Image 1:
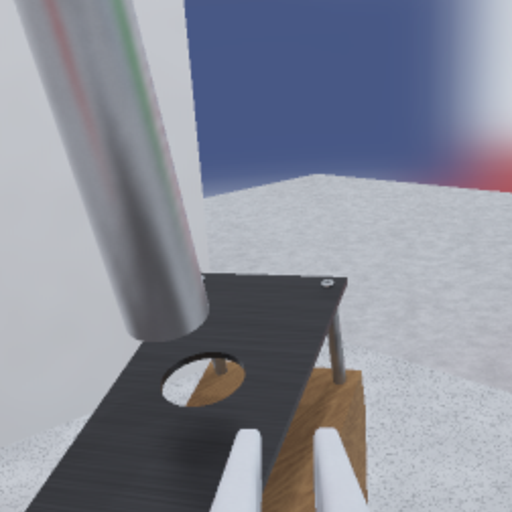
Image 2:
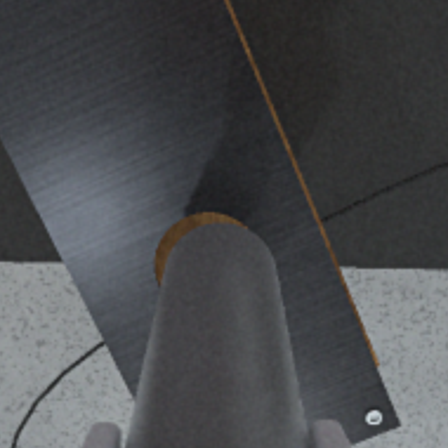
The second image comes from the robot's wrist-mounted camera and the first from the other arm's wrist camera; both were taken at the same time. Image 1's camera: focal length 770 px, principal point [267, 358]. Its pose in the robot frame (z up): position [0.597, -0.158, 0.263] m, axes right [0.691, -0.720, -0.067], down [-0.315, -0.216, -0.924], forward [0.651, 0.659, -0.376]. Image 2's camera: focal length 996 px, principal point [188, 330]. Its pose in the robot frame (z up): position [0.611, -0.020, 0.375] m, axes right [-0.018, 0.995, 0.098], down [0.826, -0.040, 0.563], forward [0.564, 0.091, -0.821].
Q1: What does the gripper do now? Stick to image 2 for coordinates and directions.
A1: Shift the gripped peg 3 mm to the left and 4 mm further from the camera. Then push it straight in.
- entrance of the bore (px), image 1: [202, 378]
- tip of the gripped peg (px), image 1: [167, 315]
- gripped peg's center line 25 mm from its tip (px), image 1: [144, 238]
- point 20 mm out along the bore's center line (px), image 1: [188, 324]
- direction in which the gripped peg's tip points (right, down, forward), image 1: [0.16, 0.77, 0.62]
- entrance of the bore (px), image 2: [208, 265]
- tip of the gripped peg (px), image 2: [220, 278]
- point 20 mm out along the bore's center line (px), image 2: [208, 291]
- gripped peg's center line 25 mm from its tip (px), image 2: [219, 313]
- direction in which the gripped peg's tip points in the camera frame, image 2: [0.03, -0.32, 0.95]
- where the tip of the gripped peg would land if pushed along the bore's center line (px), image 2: [218, 247]
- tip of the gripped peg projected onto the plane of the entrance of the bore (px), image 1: [186, 383]
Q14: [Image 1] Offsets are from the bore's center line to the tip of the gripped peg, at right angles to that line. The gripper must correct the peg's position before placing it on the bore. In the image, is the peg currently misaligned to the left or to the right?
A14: To the left
